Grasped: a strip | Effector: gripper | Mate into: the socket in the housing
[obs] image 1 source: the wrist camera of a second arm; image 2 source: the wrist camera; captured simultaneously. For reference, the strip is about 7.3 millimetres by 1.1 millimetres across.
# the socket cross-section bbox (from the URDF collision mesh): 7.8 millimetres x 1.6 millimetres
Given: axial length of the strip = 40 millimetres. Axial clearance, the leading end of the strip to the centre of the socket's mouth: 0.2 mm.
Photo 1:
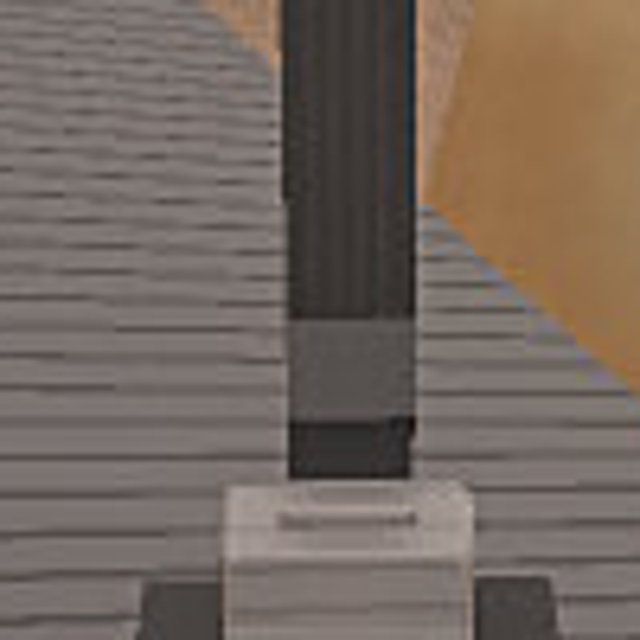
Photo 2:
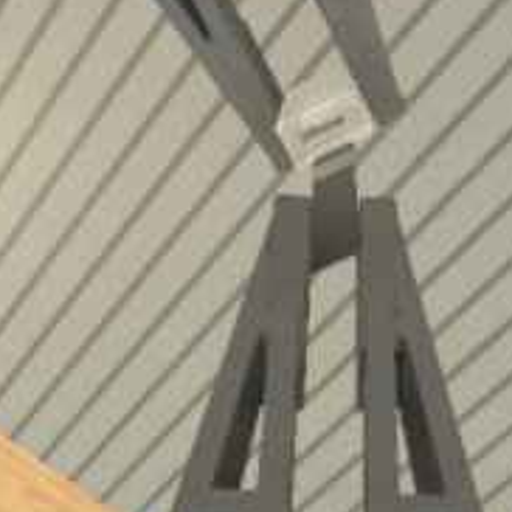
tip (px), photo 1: (351, 476)
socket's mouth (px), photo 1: (347, 516)
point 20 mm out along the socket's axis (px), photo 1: (346, 187)
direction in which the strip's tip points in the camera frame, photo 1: [0.01, 0.87, 0.50]
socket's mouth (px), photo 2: (323, 130)
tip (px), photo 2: (334, 152)
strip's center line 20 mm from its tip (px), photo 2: (334, 200)
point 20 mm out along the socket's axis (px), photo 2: (318, 168)
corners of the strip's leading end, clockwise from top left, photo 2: (313, 159), (351, 140), (355, 146), (316, 164)
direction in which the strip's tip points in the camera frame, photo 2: [0.01, -0.39, 0.92]
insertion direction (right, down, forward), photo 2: [0.04, -0.34, 0.94]
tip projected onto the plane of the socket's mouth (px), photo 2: (334, 152)
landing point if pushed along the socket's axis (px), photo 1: (351, 479)

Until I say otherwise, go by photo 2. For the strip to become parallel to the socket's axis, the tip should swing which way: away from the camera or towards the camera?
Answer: away

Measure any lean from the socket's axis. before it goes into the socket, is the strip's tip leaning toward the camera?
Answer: yes

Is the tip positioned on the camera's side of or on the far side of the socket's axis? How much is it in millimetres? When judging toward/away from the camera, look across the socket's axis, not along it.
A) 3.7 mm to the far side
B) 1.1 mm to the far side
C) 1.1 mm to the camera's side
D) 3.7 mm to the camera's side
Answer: A

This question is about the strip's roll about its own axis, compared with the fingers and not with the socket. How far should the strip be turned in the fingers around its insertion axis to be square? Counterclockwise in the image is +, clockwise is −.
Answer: -28°

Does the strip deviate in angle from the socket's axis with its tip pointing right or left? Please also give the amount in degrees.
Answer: 2 deg left

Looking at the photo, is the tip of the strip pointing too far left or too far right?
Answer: It's pointing too far left.
